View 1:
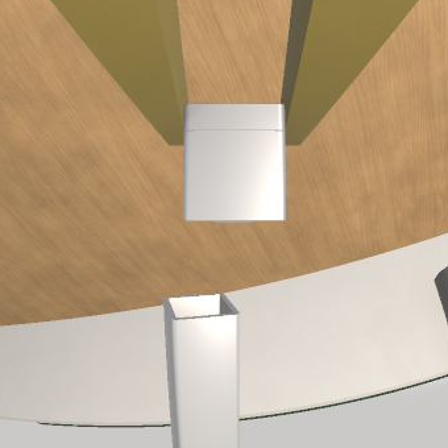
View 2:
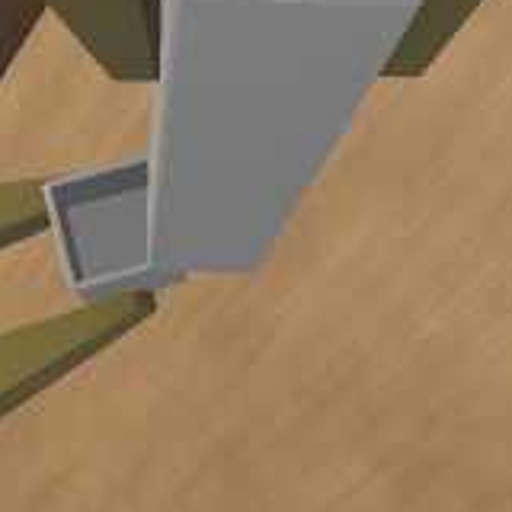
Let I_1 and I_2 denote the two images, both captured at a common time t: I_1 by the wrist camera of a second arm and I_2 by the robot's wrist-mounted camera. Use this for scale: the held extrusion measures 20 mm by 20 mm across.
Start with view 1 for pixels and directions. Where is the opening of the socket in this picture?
(234, 219)

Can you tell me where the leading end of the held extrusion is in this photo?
(199, 305)

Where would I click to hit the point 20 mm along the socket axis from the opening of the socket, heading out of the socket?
(234, 294)

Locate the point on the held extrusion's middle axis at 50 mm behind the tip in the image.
(203, 433)

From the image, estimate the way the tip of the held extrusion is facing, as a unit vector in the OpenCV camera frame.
[0.00, -1.00, 0.00]

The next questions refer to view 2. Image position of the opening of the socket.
(110, 221)

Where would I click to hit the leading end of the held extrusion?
(203, 217)

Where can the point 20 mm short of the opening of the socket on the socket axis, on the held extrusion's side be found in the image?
(97, 199)

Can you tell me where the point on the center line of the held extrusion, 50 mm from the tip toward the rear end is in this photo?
(229, 127)

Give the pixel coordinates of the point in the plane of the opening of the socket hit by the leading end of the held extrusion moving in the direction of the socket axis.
(208, 246)

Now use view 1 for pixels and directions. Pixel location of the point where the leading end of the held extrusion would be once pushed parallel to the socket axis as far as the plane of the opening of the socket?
(199, 215)

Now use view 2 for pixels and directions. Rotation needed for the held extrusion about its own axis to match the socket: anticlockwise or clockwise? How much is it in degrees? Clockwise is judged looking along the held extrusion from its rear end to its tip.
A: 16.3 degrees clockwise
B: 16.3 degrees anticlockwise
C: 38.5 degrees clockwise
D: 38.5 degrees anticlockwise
B

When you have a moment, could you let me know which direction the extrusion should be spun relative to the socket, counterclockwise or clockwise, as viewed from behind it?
Counterclockwise

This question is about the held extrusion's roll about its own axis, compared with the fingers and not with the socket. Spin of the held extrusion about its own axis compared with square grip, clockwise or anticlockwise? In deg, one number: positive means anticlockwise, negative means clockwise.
0.1

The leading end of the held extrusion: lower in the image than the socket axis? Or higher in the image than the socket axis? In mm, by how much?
lower, 5.0 mm

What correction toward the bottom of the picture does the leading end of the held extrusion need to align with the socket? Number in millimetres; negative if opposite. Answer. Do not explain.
-5.0

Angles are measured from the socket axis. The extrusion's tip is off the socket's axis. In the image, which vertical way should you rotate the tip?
Up

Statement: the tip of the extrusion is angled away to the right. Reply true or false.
false

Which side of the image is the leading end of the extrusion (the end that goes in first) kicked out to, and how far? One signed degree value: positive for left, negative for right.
6.1°
